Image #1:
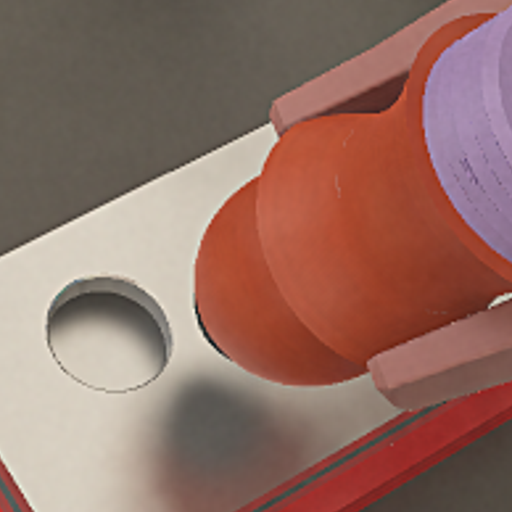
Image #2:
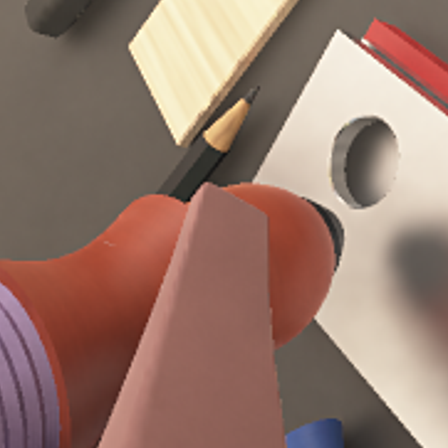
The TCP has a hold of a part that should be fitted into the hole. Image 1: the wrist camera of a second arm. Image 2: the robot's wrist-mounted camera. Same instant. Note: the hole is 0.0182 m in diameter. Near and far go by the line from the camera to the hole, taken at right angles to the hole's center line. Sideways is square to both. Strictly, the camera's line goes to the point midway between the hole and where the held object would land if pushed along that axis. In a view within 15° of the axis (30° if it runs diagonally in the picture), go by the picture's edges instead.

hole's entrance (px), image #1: [109, 331]
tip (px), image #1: [225, 319]
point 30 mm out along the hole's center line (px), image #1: [138, 227]
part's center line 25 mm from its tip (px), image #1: [325, 265]
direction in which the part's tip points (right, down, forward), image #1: [-0.39, 0.47, 0.80]
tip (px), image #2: [325, 232]
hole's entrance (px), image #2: [362, 161]
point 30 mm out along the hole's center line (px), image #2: [252, 138]
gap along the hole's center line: 12 mm
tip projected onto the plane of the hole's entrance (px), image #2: [367, 237]
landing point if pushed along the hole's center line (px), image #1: [210, 358]
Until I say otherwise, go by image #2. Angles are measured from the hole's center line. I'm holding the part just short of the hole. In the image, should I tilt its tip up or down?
Down
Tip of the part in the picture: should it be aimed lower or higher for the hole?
lower
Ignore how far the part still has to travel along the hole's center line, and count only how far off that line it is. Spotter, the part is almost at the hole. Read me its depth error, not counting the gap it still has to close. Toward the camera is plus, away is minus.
+5 mm
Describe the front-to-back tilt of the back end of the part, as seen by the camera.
Leaning toward the camera
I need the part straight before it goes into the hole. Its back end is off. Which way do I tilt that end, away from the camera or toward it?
Away from the camera.
